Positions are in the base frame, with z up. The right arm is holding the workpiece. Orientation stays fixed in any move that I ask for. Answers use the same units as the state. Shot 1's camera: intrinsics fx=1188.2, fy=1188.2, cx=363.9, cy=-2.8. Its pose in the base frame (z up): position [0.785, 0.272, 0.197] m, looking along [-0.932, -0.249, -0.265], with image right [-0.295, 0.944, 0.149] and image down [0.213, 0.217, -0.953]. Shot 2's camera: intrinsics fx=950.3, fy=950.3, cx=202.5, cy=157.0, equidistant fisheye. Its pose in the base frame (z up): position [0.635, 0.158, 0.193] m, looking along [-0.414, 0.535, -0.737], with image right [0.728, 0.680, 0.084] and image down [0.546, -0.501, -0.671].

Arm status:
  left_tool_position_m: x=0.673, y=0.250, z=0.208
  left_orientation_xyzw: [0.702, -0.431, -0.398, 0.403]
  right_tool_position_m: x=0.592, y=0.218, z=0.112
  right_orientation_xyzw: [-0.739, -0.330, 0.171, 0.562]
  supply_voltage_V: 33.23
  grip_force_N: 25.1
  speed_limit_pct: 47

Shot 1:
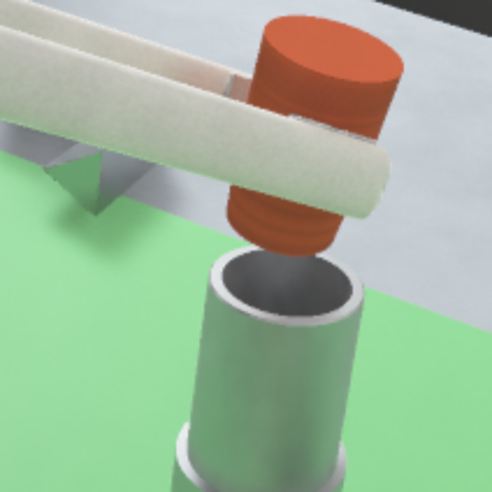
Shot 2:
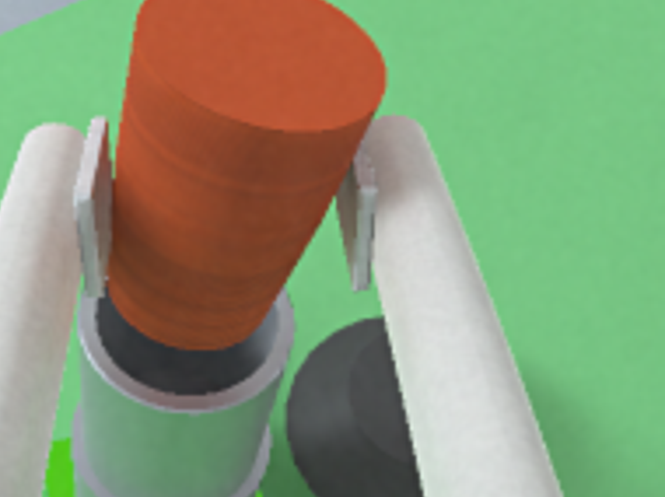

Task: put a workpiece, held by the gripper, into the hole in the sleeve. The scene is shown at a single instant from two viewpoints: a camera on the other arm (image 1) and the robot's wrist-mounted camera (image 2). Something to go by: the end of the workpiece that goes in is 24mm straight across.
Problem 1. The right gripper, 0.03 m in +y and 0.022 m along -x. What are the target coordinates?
x=0.570, y=0.248, z=0.112
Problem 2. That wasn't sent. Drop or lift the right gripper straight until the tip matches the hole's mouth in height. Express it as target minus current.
x=0.000, y=0.000, z=-0.012
